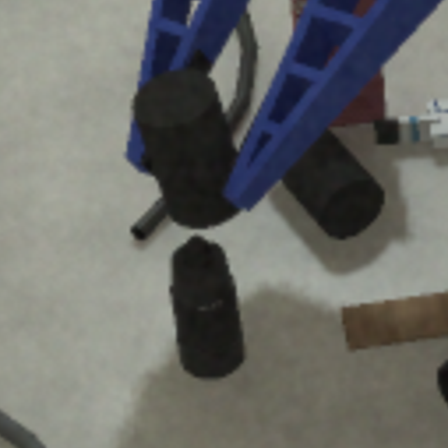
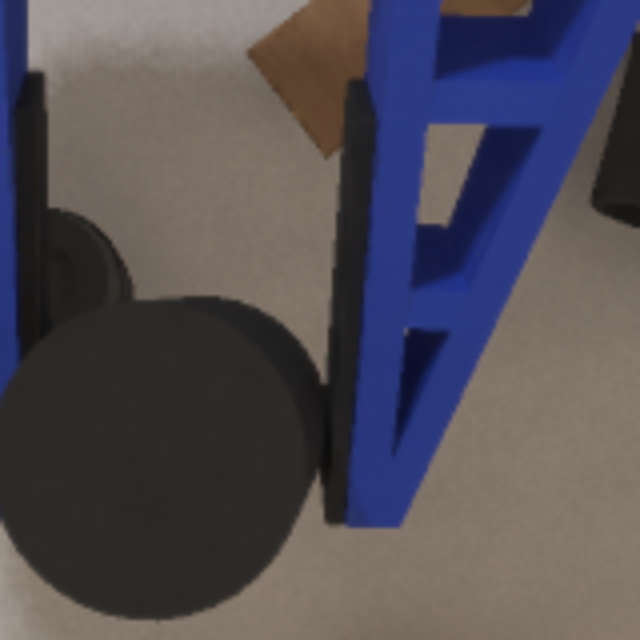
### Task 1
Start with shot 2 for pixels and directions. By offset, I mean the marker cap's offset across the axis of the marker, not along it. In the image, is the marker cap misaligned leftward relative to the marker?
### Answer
No
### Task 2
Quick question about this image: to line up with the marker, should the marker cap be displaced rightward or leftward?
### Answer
It should be displaced leftward.
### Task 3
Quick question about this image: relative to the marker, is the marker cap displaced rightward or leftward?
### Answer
It's displaced rightward.
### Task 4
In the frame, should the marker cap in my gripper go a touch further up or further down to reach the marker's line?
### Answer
up
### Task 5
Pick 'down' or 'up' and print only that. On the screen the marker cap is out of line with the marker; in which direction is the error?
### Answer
down
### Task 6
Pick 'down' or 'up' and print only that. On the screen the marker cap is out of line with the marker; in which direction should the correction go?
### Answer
up
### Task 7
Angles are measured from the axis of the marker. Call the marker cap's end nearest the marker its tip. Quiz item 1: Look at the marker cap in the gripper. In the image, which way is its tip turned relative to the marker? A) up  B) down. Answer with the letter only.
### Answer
A
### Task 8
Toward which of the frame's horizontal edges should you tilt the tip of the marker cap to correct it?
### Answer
Toward the bottom edge
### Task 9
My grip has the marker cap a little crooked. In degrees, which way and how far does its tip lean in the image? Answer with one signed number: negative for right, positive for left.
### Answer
-7°
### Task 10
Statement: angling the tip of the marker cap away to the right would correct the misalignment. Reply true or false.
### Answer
false
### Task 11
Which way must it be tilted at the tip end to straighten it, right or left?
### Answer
left
